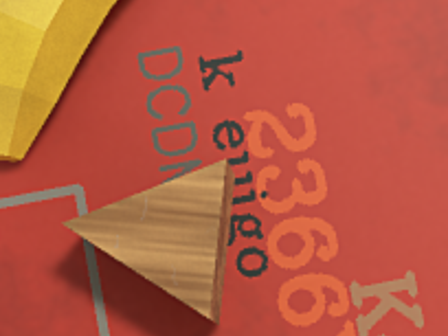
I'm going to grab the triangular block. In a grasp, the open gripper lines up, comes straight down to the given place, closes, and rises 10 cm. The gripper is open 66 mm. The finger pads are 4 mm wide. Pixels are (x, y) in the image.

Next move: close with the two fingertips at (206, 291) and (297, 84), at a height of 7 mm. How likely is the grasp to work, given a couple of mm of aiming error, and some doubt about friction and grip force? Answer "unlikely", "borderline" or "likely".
unlikely
